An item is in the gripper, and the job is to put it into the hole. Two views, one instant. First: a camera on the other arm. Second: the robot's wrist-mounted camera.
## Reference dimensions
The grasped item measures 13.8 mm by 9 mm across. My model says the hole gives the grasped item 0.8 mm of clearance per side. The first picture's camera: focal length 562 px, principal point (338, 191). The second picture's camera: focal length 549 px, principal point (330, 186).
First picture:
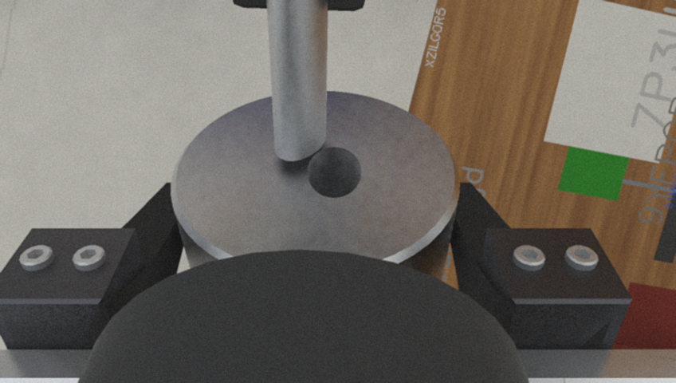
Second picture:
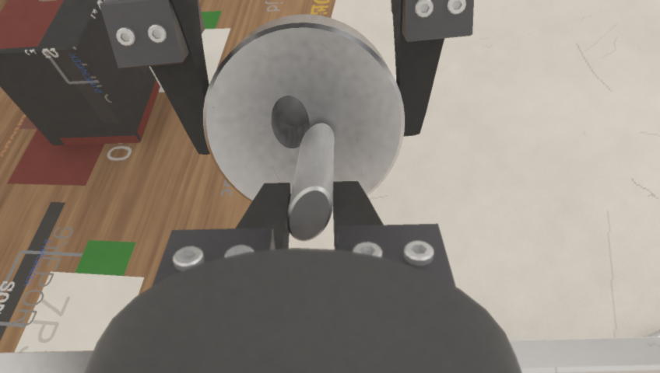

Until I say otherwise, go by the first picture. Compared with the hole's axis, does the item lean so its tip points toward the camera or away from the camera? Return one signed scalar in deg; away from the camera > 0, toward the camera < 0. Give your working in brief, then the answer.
If it were straight, the item would be seen about 53° from end-on
It's seen about 54° from end-on
Its back end leans 54 - 53 = 1° away from the camera, so its tip points toward the camera
Answer: -1

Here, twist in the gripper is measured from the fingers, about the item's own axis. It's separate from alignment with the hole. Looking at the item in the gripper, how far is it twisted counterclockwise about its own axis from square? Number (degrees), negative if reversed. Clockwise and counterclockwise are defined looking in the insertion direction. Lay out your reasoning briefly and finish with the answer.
Across its tip, its midline runs from (284, 138) to (317, 149)
Square in the fingers, that would run from (282, 142) to (319, 145)
So it's rolled about 23° clockwise
Answer: -23

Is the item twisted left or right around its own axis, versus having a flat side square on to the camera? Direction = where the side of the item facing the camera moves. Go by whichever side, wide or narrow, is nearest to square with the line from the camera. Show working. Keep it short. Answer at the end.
Across its tip, its midline runs from (284, 138) to (317, 149)
Square to the camera, that would run from (282, 144) to (319, 143)
So it's rolled about 30° left
Answer: Left

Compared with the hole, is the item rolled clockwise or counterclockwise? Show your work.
Across its tip, its midline runs from (284, 138) to (317, 149)
Matched to the hole, that would run from (282, 143) to (319, 144)
So it's rolled about 27° clockwise
Answer: Clockwise

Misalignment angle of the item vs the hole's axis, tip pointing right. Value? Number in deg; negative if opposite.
-2

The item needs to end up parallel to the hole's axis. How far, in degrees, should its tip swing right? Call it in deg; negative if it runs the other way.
2

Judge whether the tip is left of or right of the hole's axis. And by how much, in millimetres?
Left, 6.5 mm

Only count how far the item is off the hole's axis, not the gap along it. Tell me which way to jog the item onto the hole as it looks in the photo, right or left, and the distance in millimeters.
Right, 6.5 millimeters

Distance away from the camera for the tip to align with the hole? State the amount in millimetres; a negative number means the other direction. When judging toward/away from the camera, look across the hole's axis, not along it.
-7.0

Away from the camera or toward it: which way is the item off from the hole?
away
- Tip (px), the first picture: (300, 143)
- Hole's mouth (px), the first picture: (334, 171)
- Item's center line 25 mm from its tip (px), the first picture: (298, 27)
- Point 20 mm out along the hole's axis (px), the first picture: (333, 82)
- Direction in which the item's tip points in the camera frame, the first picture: [-0.03, 0.76, 0.65]
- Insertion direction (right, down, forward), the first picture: [0.00, 0.74, 0.67]
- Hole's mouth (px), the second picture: (290, 122)
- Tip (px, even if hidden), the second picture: (316, 144)
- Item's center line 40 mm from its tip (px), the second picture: (309, 209)
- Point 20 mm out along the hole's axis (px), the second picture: (285, 145)
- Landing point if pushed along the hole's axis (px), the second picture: (316, 143)
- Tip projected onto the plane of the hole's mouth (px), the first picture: (301, 149)

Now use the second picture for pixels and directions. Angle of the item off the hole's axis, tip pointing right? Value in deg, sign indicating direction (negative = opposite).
1
